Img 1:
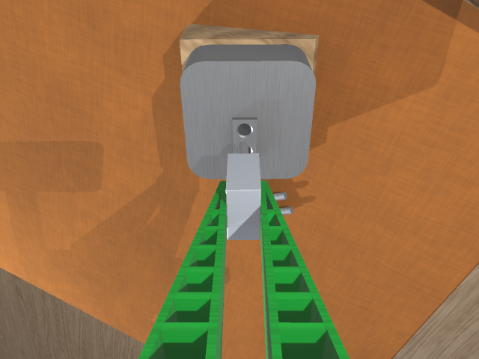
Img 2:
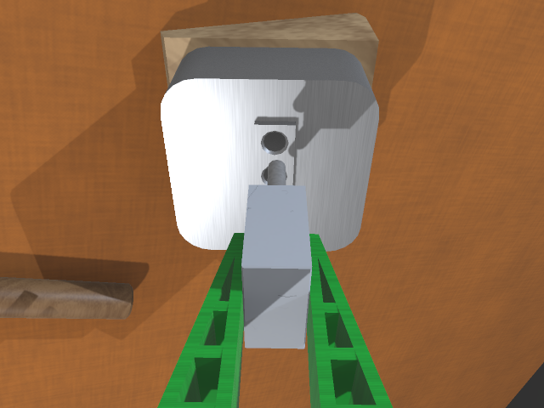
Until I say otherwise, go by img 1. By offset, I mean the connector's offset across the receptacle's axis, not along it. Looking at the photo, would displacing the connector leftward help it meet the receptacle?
No
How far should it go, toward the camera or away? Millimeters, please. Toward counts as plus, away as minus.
+0.7 mm
